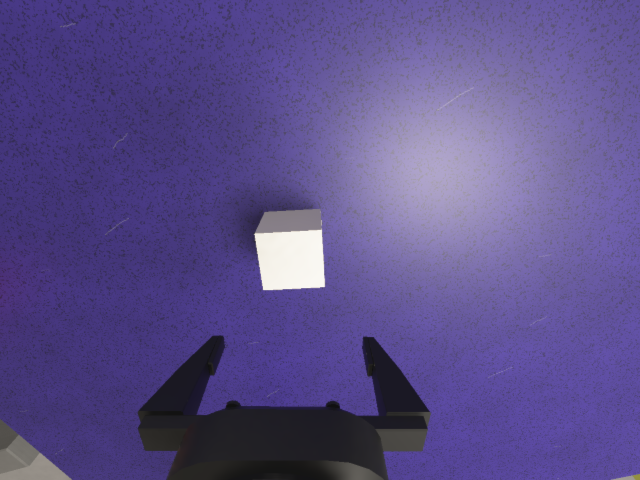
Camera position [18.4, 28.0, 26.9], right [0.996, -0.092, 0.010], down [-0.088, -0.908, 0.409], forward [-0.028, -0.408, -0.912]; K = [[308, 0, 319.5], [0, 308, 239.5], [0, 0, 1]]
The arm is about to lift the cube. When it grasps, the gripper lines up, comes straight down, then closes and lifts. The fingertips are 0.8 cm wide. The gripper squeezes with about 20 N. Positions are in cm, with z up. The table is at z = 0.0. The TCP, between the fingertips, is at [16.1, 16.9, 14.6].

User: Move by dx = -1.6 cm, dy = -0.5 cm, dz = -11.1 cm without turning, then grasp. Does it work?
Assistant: Yes.

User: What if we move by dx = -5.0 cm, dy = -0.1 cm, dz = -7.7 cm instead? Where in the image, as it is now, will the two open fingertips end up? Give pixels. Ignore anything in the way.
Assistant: [187, 274] and [282, 275]

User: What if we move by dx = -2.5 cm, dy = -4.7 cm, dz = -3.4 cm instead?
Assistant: [217, 361] and [321, 362]
